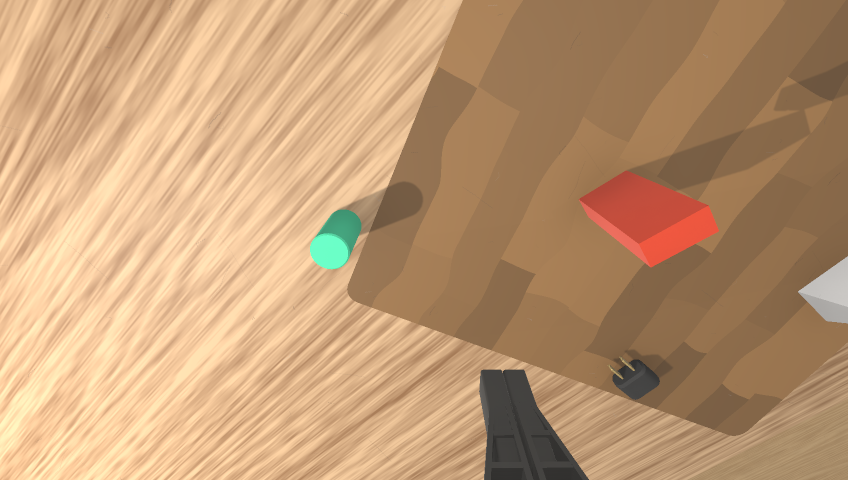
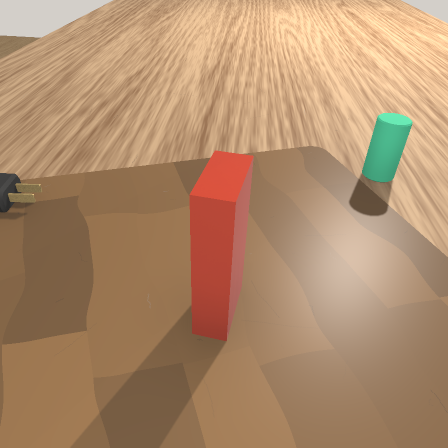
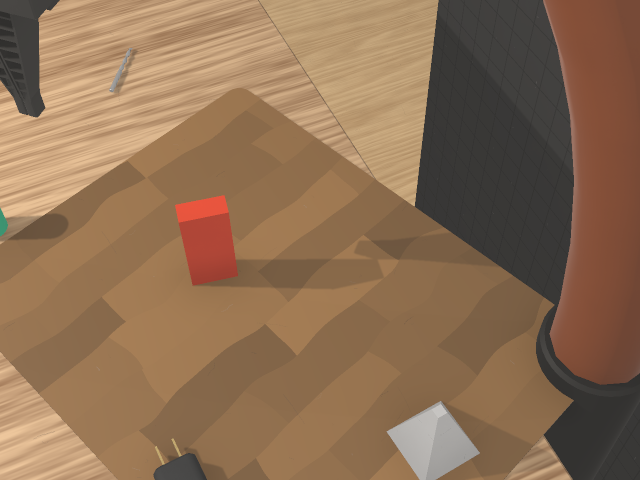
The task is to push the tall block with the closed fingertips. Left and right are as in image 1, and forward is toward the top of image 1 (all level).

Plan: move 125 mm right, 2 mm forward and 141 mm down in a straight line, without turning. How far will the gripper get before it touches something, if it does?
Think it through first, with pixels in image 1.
Path of the gripper's tip: (501, 380) to (639, 227)
Height above the table: 166 mm to 25 mm
After 130 mm, a finger hits the tall block at (645, 256).
Answer: About 130 mm
